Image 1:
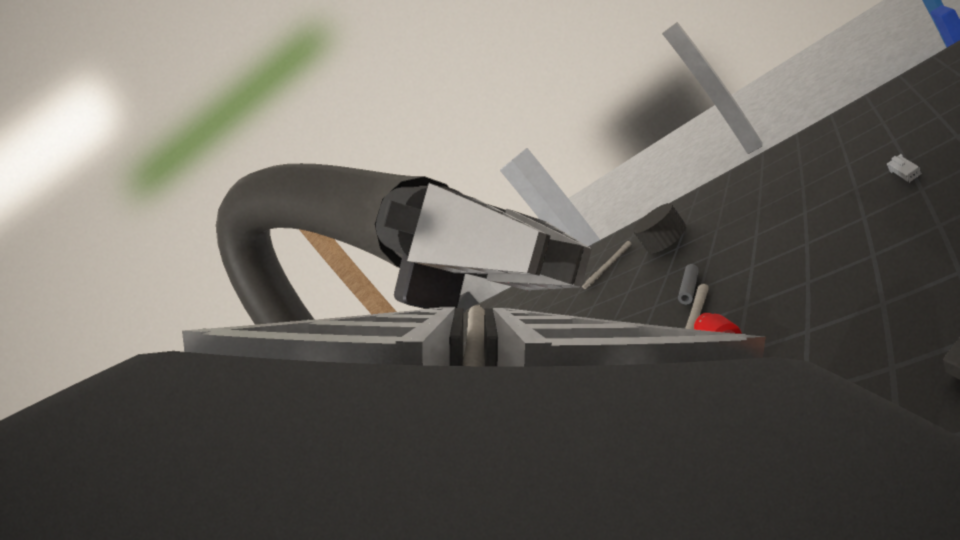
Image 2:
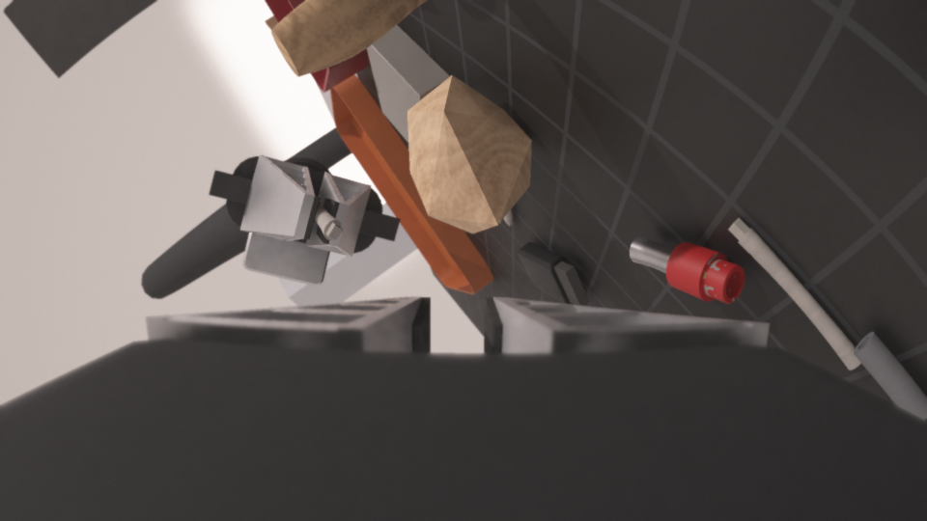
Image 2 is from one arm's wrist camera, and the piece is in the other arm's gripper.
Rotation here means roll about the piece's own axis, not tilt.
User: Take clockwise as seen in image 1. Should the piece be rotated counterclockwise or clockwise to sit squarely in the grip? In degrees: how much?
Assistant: Clockwise, 17°

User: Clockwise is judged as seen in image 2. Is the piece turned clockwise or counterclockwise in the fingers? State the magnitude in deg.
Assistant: Clockwise, 17°
